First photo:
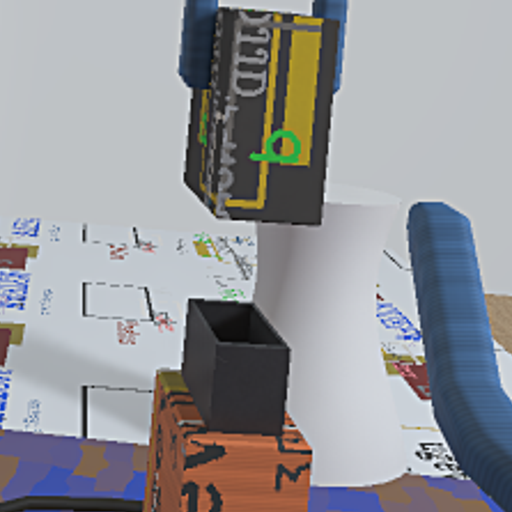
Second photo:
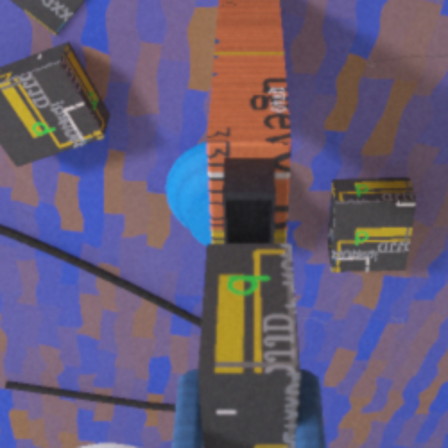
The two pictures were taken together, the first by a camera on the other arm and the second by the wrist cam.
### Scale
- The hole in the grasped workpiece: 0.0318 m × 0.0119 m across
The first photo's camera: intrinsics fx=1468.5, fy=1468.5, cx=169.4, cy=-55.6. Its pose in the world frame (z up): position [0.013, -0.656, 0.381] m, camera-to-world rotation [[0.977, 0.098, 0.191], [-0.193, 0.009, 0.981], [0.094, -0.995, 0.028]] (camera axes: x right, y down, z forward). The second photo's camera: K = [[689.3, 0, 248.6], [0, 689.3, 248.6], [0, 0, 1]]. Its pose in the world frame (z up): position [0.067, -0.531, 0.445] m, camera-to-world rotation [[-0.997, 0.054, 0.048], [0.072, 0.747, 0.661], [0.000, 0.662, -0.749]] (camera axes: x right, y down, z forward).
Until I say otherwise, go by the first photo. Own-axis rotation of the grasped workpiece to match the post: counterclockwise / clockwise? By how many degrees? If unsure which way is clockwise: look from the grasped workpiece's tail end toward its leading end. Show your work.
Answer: Across its leading end, its midline runs from (198, 199) to (296, 207)
Matched to the post, that would run from (198, 199) to (296, 207)
So it's rolled about 0°
So: 0 deg
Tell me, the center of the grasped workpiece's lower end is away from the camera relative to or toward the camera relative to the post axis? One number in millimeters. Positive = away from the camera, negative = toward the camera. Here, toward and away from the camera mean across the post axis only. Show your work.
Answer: The first photo: leading end at (247, 203), post at (236, 322)
The second photo: leading end at (249, 308), post at (249, 248)
Let g be the gap along the axis, d the offset away from the first photo's camera, and s the offset to the right in the first photo
s ≈ 0.0 mm
In the first photo it looks 18.4 mm out along the axis: 0.98 g + 0.22 d = 18.4
In the second photo it looks 12.4 mm out along the axis: 0.66 g + 0.74 d - 0.14 s = 12.4
Solving: g = 18.8 mm, d = 0.0 mm
So: 0.0
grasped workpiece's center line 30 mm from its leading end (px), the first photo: (264, 16)
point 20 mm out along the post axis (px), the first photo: (247, 196)
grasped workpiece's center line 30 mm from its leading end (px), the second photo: (249, 435)
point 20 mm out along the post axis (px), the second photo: (249, 313)
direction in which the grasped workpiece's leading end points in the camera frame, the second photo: [0.00, -0.66, 0.75]
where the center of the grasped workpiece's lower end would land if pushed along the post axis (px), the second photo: (249, 248)
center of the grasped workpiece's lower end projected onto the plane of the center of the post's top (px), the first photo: (236, 322)
